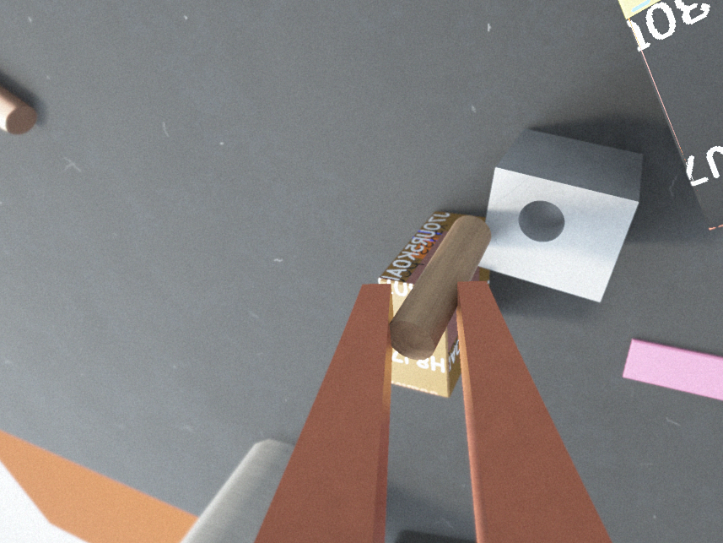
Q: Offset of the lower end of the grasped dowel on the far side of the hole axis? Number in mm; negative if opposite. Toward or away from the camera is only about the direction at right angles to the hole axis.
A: 12

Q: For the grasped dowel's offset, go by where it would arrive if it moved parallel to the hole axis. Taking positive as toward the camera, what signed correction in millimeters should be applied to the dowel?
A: +12 mm

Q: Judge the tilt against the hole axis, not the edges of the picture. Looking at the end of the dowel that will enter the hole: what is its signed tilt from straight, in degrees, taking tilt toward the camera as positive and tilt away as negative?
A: 4°

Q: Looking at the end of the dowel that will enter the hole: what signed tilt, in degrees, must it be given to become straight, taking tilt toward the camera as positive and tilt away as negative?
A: -4°
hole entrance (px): (541, 221)
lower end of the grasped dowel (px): (471, 233)
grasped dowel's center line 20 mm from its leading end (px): (449, 272)
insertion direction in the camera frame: [0.37, -0.52, 0.77]
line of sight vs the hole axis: 28°
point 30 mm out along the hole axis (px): (517, 276)
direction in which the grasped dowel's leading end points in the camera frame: [0.37, -0.58, 0.72]

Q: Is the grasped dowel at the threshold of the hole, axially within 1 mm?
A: no
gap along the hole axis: 3 mm
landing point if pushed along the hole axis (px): (474, 228)
